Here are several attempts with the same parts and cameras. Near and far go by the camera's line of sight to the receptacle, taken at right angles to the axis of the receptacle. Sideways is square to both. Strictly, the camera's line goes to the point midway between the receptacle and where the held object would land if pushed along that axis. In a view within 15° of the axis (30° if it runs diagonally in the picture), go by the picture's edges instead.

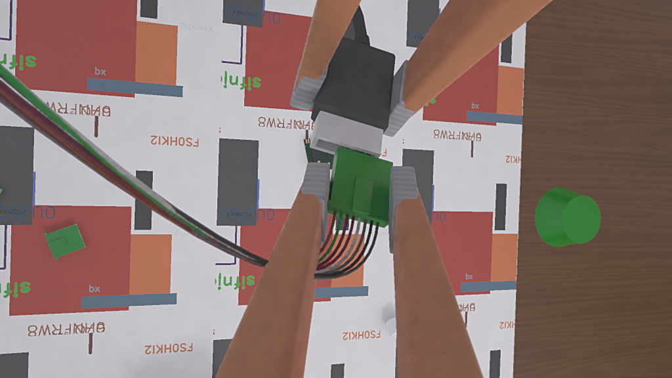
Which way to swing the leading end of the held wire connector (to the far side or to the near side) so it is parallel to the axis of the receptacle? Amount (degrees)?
0°
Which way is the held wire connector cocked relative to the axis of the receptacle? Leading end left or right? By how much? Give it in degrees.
0°

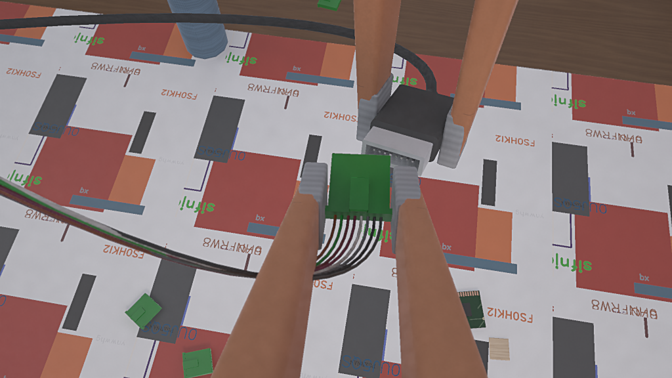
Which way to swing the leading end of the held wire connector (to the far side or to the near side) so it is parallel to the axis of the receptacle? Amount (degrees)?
12° to the far side
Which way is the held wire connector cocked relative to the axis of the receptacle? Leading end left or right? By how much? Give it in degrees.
26° left

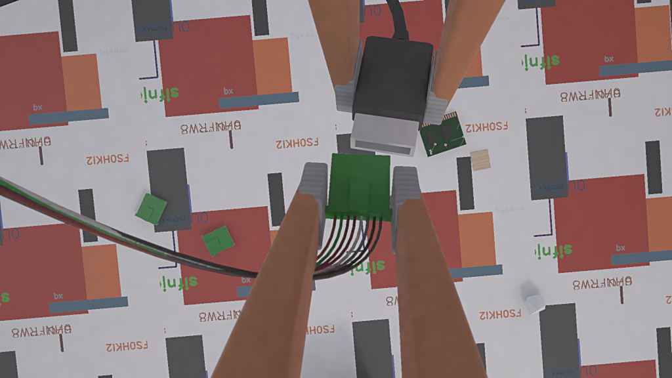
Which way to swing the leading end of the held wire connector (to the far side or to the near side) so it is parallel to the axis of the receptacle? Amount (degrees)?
8° to the near side
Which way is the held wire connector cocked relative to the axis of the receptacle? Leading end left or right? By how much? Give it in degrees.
7° left

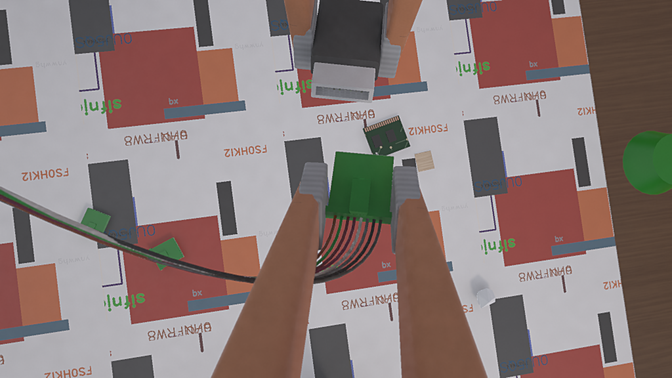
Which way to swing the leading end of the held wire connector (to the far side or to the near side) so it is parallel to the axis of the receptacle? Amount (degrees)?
2° to the far side
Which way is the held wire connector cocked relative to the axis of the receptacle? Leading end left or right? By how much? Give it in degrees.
2° right

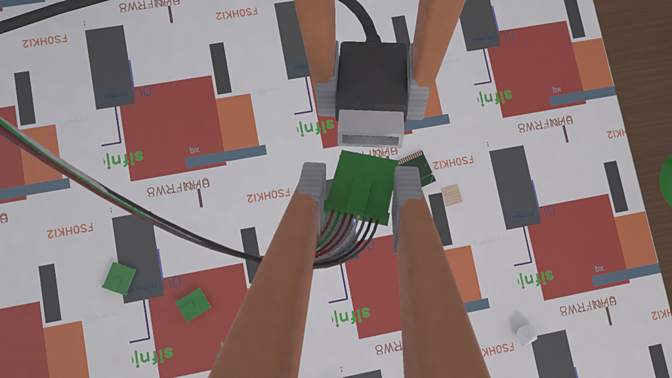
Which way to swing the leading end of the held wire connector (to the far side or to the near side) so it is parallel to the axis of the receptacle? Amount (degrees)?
0°
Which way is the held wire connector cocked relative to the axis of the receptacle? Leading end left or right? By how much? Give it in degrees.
10° right

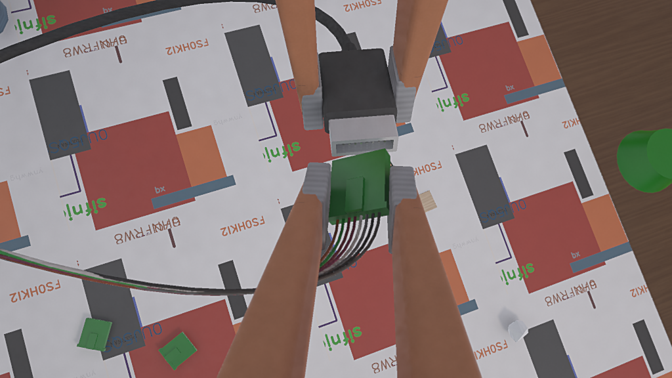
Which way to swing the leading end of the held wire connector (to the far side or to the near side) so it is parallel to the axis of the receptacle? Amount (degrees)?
3° to the far side
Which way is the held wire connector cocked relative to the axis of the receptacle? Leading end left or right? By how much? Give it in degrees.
9° right

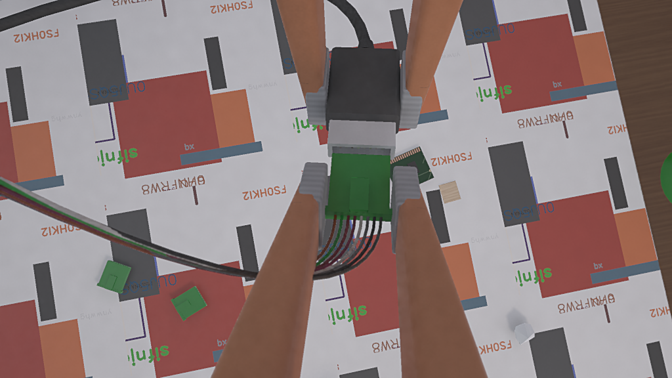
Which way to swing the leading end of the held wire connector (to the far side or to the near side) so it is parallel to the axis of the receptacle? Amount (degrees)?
0°
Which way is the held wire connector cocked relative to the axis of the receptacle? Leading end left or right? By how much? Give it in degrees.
0°

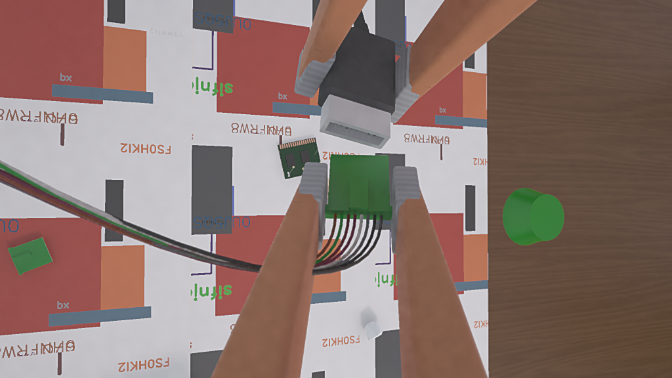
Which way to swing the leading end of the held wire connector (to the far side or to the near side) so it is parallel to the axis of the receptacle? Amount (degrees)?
3° to the near side
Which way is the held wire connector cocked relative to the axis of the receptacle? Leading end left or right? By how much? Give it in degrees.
1° left
